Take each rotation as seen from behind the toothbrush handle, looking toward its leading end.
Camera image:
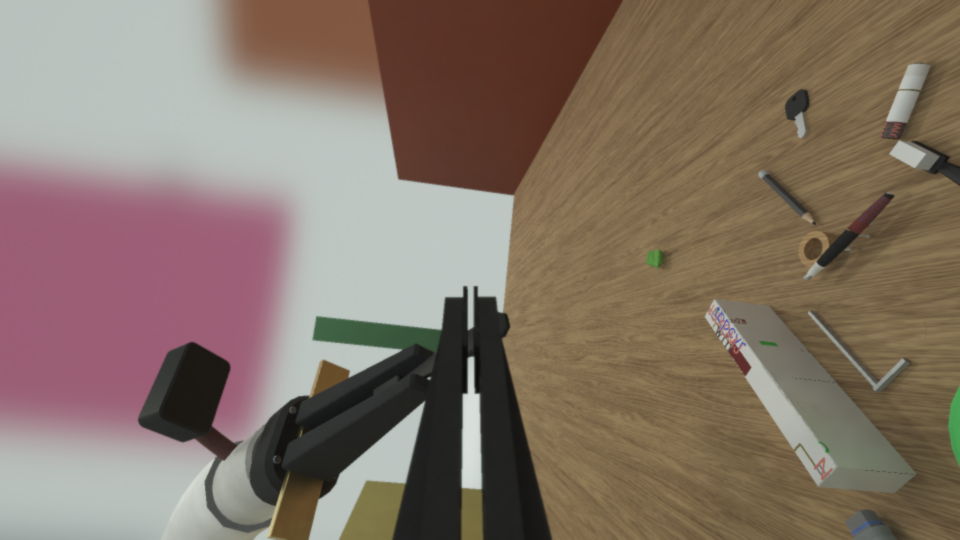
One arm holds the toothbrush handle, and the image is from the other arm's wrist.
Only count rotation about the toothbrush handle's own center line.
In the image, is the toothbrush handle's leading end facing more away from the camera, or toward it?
Toward
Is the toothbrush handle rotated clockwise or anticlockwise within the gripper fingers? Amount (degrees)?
Clockwise, 15°
